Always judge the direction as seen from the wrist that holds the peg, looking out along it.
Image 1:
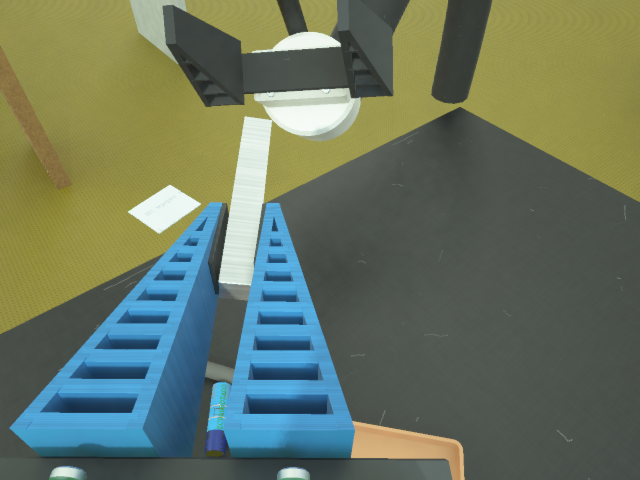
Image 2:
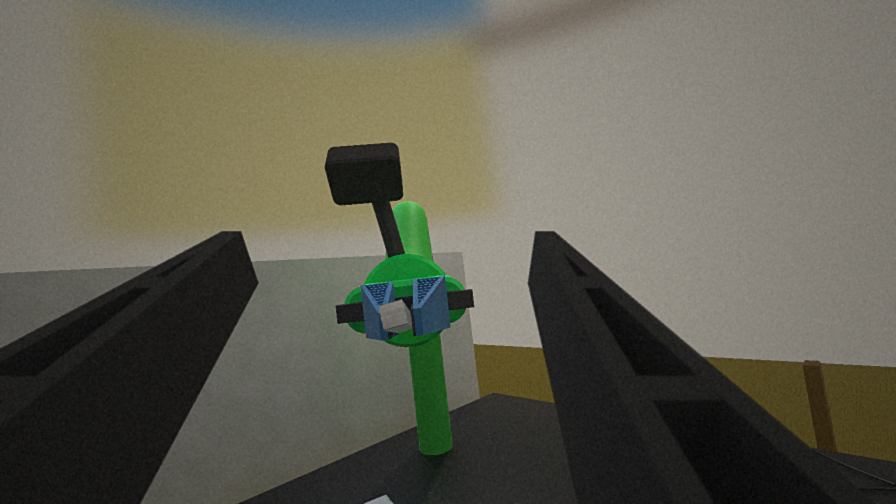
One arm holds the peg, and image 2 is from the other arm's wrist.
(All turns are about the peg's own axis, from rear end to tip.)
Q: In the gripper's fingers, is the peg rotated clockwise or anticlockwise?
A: Clockwise

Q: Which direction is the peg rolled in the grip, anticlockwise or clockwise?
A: Clockwise
